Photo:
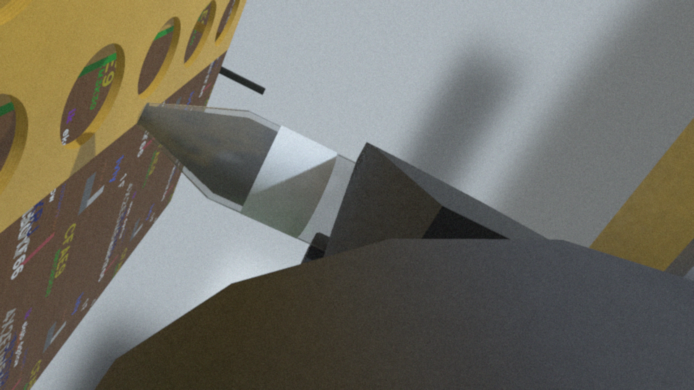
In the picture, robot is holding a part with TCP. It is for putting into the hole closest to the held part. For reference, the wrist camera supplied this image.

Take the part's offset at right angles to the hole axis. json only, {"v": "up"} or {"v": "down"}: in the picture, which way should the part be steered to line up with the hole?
{"v": "down"}

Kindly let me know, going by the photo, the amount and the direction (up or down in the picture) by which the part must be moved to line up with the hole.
Down, 1 mm
